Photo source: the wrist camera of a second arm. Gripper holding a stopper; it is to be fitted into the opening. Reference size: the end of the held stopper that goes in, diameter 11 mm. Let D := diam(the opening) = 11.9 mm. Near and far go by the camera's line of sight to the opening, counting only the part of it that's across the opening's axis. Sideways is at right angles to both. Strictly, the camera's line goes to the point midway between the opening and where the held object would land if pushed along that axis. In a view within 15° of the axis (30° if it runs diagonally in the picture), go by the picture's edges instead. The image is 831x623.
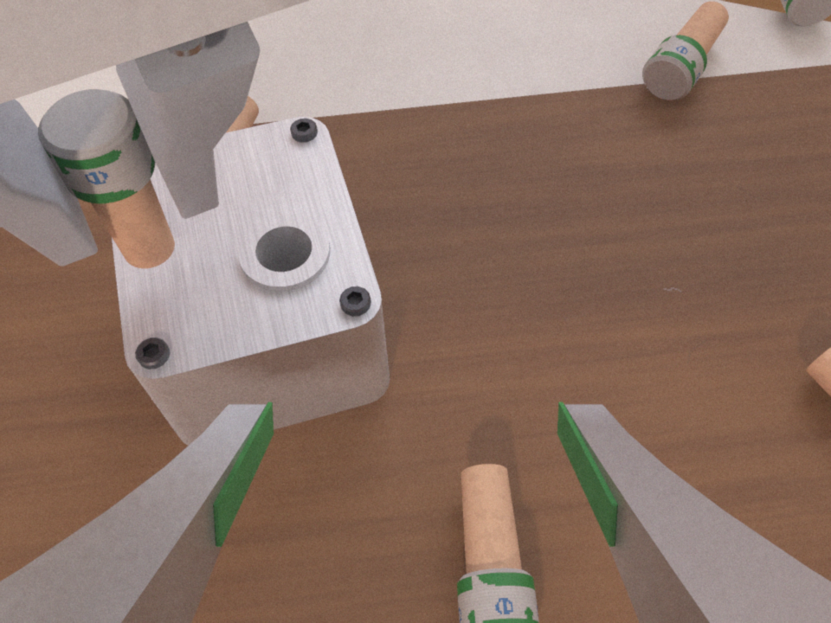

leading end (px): (149, 247)
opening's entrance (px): (283, 248)
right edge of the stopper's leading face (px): (173, 239)
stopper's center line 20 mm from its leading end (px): (115, 180)
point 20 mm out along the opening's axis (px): (266, 185)
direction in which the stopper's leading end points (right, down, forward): [0.00, 0.52, 0.85]
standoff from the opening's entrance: 8.9 mm
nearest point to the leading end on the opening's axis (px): (276, 222)
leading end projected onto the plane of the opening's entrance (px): (162, 273)
